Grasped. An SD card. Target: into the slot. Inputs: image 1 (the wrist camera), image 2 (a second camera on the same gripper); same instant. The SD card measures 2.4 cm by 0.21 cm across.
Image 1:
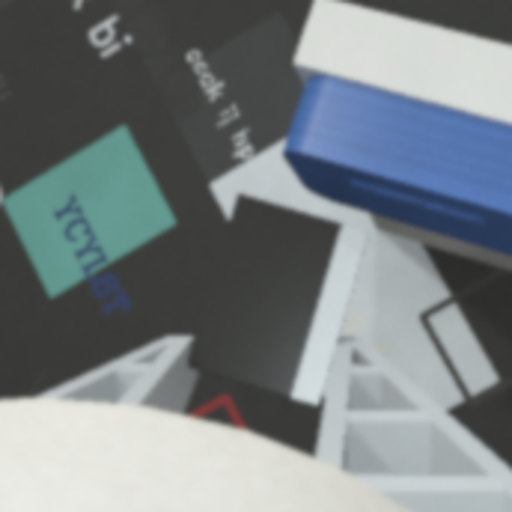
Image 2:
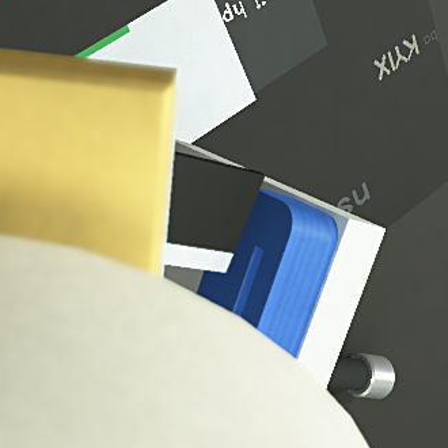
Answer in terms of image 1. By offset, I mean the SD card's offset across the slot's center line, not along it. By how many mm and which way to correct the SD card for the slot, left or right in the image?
18 mm right
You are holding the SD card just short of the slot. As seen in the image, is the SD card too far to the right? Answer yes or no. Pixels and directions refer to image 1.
No
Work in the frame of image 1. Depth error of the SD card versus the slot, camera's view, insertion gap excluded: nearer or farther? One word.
farther
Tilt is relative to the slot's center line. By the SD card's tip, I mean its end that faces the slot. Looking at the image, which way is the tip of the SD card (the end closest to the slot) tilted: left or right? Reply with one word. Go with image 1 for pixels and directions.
left
